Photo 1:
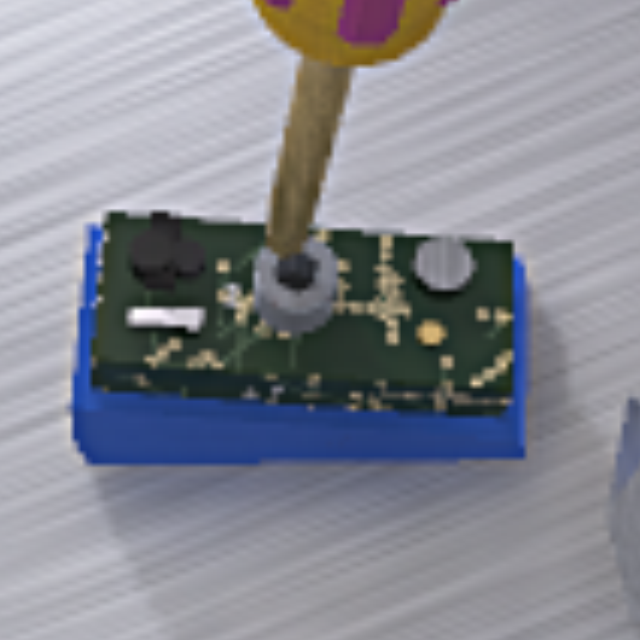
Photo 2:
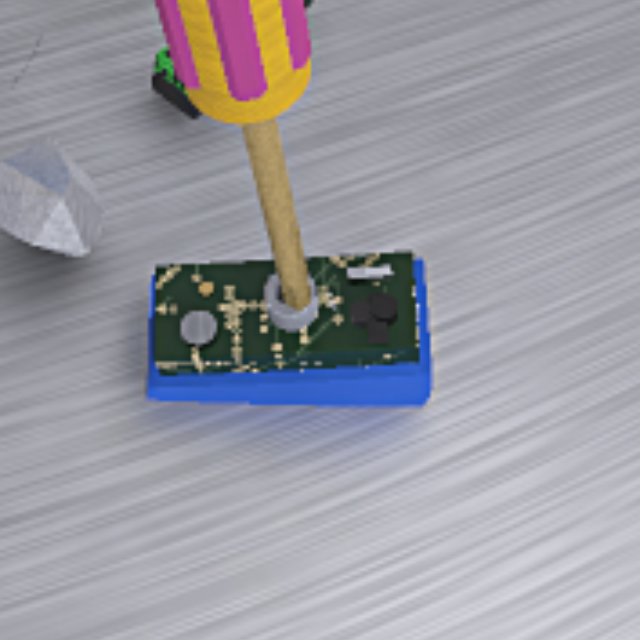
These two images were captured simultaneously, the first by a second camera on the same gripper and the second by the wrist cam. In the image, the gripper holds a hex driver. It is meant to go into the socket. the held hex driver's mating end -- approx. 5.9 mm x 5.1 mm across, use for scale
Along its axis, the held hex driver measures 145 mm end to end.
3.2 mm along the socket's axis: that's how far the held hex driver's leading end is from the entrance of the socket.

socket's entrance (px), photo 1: (297, 271)
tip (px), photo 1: (284, 239)
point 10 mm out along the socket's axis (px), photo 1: (302, 238)
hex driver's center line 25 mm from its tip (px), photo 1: (302, 166)
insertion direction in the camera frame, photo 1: [-0.14, 0.53, 0.84]
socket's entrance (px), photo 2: (289, 291)
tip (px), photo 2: (298, 298)
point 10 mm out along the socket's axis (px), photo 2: (285, 272)
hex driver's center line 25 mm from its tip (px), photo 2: (284, 235)
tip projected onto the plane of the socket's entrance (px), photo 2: (299, 304)
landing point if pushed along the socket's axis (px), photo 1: (283, 249)
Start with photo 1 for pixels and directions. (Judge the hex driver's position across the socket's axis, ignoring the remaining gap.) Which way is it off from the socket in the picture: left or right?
Left
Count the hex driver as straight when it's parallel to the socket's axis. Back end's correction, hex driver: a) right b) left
b
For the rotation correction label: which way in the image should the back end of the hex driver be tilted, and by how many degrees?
Left, 2°
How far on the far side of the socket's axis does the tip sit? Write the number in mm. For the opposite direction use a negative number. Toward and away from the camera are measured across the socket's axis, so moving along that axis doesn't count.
3
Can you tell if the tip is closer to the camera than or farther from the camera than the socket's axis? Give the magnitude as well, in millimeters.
3 mm farther
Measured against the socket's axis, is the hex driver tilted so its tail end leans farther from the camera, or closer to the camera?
closer
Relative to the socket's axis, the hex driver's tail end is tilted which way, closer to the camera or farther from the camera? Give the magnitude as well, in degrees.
5° closer
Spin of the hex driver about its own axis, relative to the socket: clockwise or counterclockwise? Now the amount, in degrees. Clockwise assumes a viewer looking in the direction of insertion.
Unclear from this view: somewhere between 28° clockwise and 4° counterclockwise. I'd look again from closer, or from another side.
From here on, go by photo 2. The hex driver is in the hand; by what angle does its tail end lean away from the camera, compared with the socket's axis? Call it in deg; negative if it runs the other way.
5
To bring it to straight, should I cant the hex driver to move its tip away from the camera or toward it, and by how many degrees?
Tip away from the camera, 5°
